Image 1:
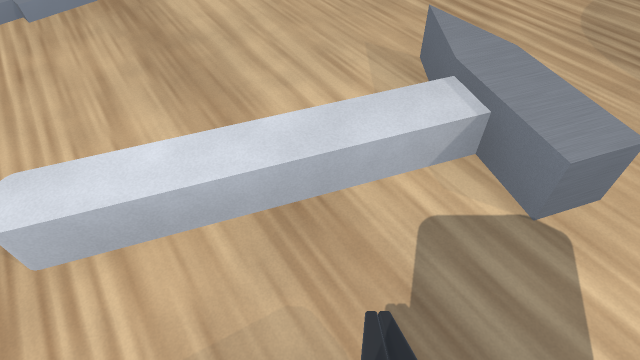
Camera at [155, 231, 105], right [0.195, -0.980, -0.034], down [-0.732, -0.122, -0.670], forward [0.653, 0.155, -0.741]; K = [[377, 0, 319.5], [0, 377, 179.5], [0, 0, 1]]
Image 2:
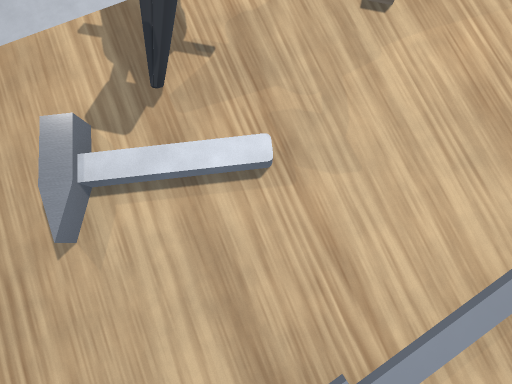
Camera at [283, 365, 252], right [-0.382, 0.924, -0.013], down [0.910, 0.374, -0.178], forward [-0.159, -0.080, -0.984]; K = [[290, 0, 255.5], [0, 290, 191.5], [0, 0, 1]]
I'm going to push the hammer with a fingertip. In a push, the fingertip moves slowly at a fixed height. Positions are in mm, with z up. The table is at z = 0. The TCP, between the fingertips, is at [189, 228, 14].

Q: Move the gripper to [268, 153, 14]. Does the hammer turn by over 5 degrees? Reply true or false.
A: true
